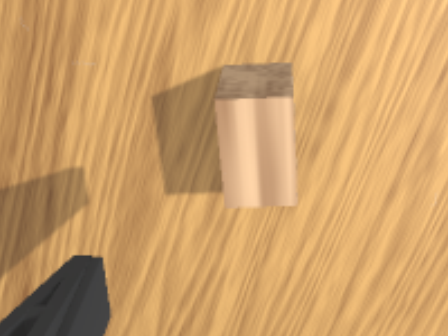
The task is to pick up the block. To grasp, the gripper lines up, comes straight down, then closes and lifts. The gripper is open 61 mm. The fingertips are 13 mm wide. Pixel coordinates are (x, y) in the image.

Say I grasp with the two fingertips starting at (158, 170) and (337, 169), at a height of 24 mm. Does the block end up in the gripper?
Yes
